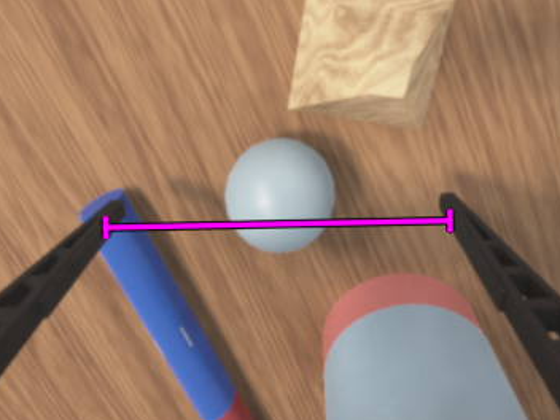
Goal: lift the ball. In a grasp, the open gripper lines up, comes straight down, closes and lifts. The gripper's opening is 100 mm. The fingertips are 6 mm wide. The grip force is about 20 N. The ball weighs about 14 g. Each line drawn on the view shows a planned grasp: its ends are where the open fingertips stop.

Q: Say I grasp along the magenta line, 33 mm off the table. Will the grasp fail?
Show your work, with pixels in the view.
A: Open fingertips: [105, 227] and [450, 220]
Way in: clear.
The fingers overlap it by 3 mm from their tips.
They meet a corner or a slope.
That's too steep for friction to hold.
Answer: Yes
